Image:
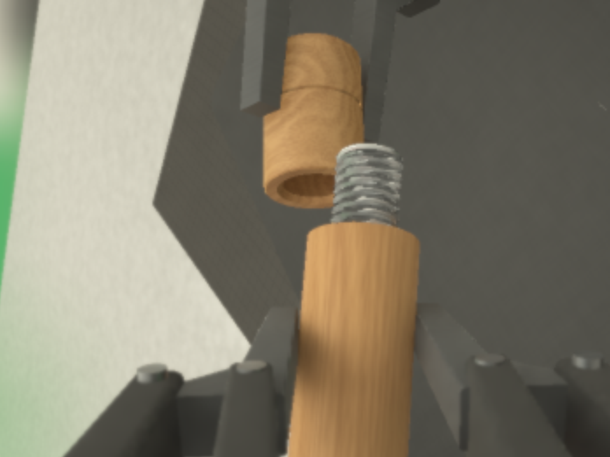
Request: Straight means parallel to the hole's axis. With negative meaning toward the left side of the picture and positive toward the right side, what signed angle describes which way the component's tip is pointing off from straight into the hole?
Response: +6°
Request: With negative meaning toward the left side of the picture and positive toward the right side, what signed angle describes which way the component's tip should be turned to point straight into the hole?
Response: -6°
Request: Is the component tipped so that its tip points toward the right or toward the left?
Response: Its tip points toward the right.
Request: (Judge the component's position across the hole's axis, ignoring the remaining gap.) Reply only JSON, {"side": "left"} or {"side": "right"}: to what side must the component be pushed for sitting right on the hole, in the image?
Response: {"side": "left"}
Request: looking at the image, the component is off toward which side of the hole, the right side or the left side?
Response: the right side
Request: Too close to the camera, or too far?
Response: Too close.
